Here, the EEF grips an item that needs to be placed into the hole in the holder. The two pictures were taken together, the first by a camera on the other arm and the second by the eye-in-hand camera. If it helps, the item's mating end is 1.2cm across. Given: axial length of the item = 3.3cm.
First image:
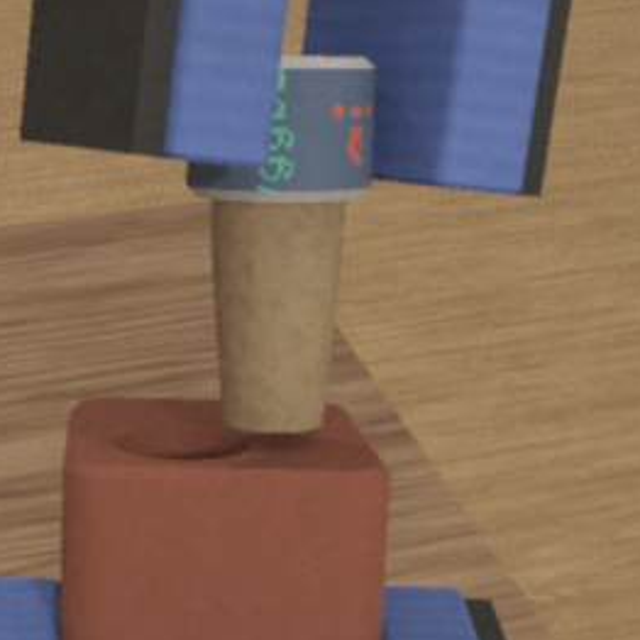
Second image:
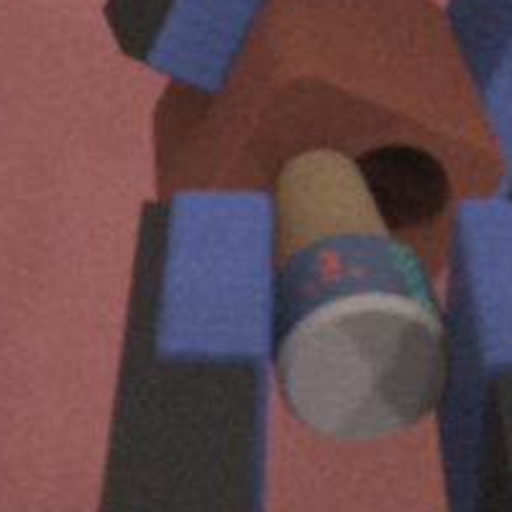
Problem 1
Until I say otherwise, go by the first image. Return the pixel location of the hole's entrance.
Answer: [180, 444]
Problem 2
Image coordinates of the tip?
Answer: [271, 421]
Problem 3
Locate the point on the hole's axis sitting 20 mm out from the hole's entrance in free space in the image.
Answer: [187, 230]
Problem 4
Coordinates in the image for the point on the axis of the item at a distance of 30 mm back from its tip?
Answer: [280, 96]
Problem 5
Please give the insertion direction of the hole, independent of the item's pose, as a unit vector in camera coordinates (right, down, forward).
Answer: [-0.02, 0.98, 0.22]
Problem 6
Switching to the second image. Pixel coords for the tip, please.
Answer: [319, 187]
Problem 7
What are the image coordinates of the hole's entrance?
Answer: [392, 194]
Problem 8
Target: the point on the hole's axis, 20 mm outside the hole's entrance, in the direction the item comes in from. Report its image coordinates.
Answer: [422, 297]
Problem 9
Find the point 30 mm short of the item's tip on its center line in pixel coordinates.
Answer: [361, 352]
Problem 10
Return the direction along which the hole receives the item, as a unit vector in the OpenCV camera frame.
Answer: [-0.07, -0.46, 0.88]
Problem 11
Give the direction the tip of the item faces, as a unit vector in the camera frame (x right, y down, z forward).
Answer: [-0.09, -0.46, 0.88]
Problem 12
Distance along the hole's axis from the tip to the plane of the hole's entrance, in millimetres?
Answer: 2.0 mm
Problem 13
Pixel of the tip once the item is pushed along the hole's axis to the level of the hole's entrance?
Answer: [317, 178]
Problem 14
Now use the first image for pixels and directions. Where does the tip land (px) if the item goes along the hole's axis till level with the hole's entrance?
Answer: [271, 442]
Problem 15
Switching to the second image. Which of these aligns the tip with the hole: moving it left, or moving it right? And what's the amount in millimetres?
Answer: right, 7.6 mm
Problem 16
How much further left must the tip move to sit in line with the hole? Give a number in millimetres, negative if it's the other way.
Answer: -7.6
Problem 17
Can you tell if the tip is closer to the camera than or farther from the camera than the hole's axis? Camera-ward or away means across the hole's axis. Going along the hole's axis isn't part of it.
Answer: closer
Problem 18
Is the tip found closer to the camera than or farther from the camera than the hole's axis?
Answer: closer
